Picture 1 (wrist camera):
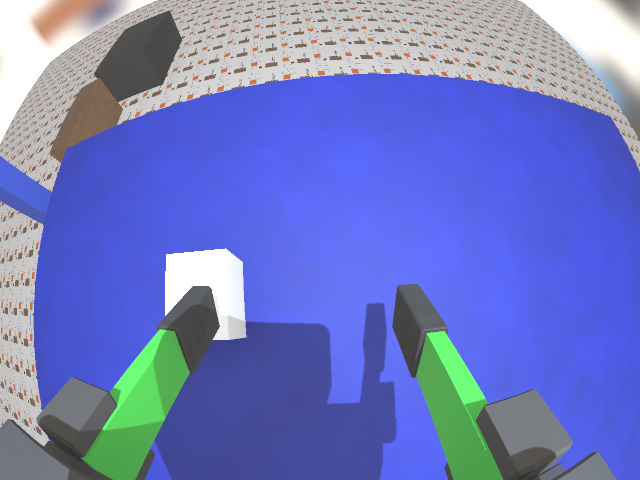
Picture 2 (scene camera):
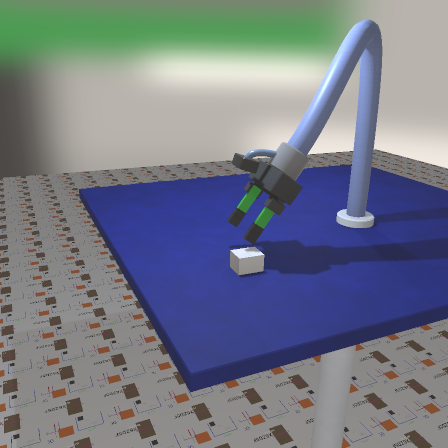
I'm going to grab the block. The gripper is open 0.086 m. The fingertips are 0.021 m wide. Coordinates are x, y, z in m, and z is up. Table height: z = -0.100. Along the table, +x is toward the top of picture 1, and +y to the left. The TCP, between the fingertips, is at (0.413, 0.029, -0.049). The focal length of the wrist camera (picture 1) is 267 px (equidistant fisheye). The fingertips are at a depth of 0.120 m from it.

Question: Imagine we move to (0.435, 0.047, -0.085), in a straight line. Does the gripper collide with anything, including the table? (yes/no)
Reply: yes

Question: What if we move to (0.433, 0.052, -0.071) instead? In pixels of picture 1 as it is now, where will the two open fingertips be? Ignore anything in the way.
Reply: (198, 275) and (343, 275)

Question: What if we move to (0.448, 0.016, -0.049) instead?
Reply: (245, 241) and (414, 238)

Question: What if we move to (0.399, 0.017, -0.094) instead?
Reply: (260, 335) and (395, 333)

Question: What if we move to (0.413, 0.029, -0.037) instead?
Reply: (205, 305) and (401, 305)

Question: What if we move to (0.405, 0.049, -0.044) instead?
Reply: (174, 320) and (353, 326)

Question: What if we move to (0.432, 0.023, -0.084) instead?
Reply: (248, 282) and (388, 280)

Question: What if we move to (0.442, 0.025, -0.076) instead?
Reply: (242, 263) and (386, 261)

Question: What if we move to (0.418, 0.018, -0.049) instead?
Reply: (237, 300) and (415, 297)
